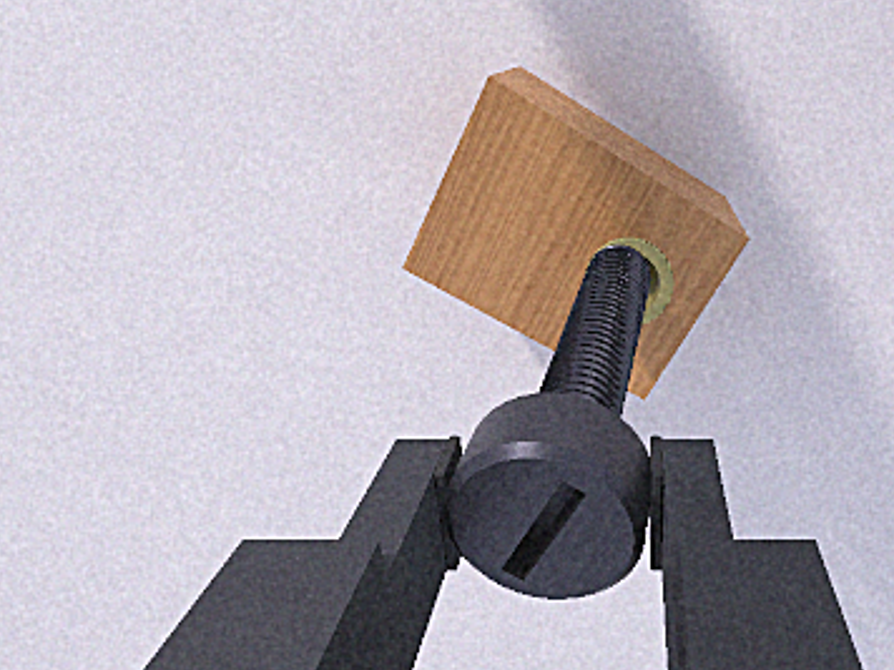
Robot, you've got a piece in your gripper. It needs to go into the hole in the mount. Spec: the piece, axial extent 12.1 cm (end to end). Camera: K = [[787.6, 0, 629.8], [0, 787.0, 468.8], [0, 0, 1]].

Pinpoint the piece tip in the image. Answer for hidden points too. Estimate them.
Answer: [619, 274]
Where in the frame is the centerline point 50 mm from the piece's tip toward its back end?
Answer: [596, 351]
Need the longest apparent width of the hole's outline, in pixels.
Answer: 62 px
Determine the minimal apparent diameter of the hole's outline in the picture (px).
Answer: 61 px
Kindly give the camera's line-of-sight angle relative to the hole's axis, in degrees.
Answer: 16°
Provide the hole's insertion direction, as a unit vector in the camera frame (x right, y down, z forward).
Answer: [0.00, -0.49, 0.87]
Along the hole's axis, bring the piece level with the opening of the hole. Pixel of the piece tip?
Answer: [620, 263]
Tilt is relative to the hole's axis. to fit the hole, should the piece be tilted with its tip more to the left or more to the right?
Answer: left
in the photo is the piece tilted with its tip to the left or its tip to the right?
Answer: right
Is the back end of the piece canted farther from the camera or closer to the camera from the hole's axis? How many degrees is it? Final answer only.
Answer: Farther, 8°
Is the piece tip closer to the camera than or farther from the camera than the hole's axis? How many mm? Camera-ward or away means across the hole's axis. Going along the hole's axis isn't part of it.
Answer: Closer, 6.6 mm
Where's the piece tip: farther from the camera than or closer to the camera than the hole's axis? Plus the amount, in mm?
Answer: Closer, 6.6 mm
